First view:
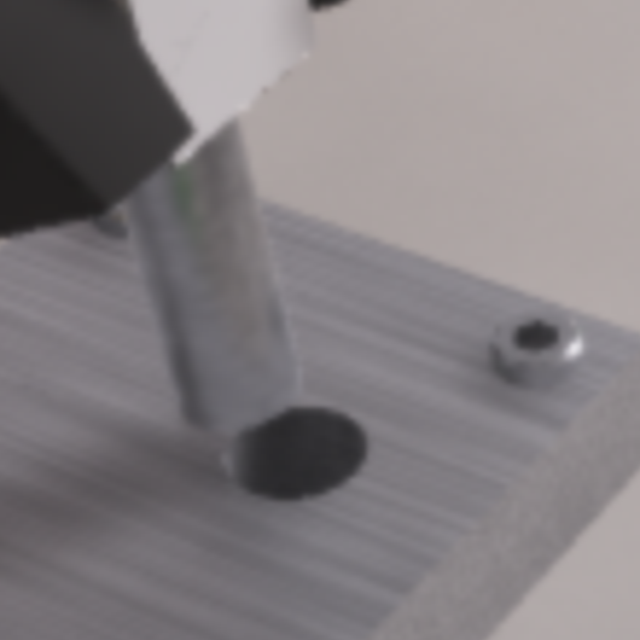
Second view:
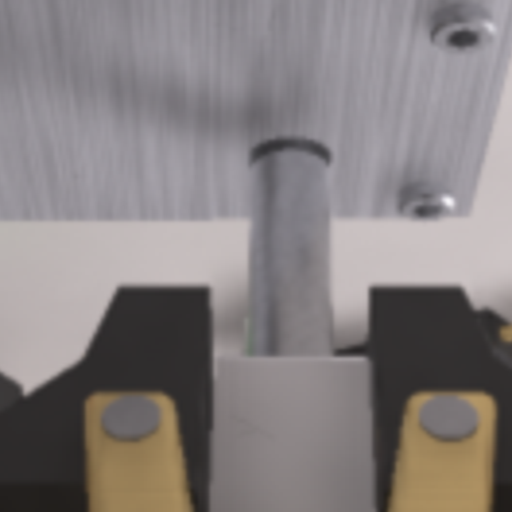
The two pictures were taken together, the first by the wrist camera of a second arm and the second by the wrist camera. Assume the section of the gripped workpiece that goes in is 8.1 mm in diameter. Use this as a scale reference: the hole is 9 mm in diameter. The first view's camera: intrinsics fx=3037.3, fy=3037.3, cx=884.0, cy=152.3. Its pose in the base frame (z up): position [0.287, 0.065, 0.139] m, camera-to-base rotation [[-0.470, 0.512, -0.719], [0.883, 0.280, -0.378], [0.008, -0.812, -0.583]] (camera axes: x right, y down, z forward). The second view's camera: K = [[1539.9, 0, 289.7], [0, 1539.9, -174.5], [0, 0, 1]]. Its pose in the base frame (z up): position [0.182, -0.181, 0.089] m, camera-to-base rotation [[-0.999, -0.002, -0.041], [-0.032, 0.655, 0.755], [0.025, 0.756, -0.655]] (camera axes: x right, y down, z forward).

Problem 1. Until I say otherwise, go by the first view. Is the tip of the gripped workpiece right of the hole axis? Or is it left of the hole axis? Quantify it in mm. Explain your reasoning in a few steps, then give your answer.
Tip at (240, 390), hole at (296, 452)
Gap along the axis ≈ 3.7 mm
Pushed straight in, it lands at (247, 434)
Its miss has a component of 46.6 px left
Scale that way ≈ 16.0 px/mm
Offset = 46.6 / 16.0 = 2.9 mm
So: Left, 2.9 mm

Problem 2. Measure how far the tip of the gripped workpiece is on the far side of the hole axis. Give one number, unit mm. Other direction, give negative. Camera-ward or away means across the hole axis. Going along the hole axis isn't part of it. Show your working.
The first view: tip at (240, 390), hole at (296, 452)
The second view: tip at (290, 172), hole at (289, 158)
Let g be the gap along the axis, d the offset away from the first view's camera, and s the offset to the right in the first view
s ≈ -2.9 mm
In the first view it looks 4.4 mm out along the axis: 0.76 g + 0.65 d + 0.01 s = 4.4
In the second view it looks 1.4 mm out along the axis: 0.88 g - 0.31 d + 0.37 s = 1.4
Solving: g = 3.7 mm, d = 2.5 mm
So: 2.5

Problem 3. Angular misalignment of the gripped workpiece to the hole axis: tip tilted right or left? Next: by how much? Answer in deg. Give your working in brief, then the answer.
Tip at (240, 390)
20 mm back along its center line: (171, 130)
If it were straight, that would be at (201, 132)
The difference has a component of 30.0 px left
At about 17.19 px/mm, that's 30.0 / 17.19 = 1.7 mm
Its tail end leans asin(1.7 / 20) = 5° that way, so its tip points right
So: Right, 5°

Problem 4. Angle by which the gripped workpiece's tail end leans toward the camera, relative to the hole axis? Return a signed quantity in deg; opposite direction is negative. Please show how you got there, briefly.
If it were straight, the gripped workpiece would be seen about 51° from end-on
It's seen about 53° from end-on
Its tail end leans 53 - 51 = 2° away from the camera, so its tip points toward the camera
So: -2

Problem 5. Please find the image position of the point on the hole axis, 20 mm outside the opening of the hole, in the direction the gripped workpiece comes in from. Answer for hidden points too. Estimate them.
(261, 199)

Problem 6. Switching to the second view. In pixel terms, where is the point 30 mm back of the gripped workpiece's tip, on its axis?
(290, 466)

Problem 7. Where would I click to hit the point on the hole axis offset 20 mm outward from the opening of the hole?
(294, 344)

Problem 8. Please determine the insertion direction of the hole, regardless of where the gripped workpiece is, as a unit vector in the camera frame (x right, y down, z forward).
[-0.03, -0.76, 0.65]

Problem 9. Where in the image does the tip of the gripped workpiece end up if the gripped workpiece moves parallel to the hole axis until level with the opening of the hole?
(289, 140)

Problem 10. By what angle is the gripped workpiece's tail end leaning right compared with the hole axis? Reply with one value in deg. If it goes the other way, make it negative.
-1

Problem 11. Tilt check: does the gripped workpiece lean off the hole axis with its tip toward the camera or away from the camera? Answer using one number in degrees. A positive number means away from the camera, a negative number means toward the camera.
5

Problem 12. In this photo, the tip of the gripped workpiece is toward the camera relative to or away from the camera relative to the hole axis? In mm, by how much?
Toward, 3.8 mm

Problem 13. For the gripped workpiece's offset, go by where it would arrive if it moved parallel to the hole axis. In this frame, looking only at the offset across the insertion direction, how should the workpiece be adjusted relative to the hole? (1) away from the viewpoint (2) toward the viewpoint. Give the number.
1
